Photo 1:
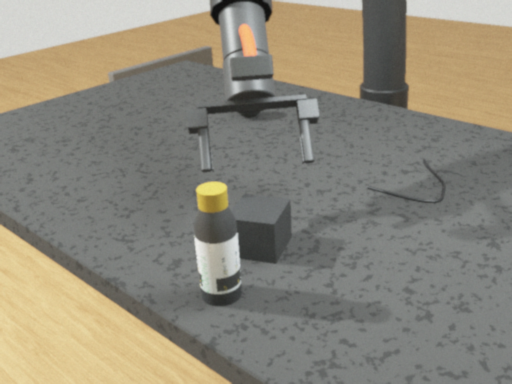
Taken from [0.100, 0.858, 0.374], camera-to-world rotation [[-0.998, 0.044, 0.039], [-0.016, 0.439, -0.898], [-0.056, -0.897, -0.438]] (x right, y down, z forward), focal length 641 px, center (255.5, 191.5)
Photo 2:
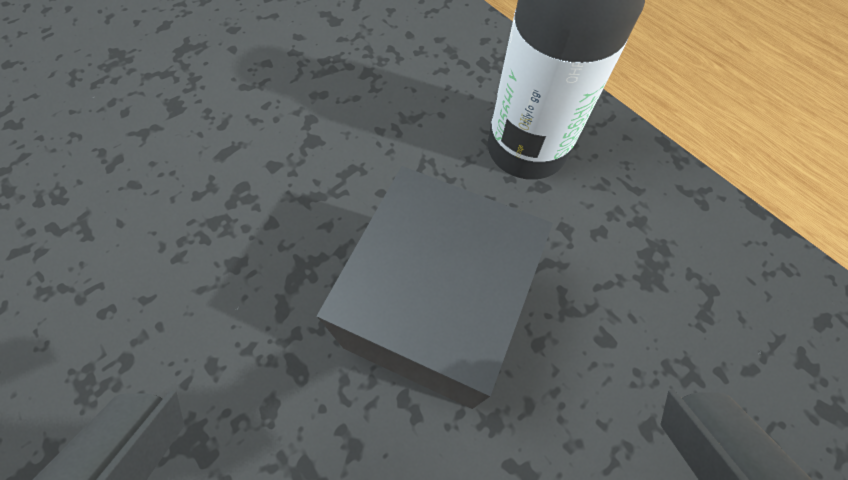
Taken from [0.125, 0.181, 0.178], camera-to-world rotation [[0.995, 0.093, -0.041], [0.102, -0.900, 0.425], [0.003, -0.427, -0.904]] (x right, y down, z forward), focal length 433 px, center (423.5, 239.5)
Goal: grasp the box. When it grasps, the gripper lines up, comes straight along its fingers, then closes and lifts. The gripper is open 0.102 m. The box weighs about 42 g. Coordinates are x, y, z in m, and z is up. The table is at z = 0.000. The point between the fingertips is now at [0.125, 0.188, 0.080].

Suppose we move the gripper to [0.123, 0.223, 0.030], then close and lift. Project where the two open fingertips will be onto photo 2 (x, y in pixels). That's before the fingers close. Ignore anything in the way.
[282, 312] and [574, 312]

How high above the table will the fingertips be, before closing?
0.030 m

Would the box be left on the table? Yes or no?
No
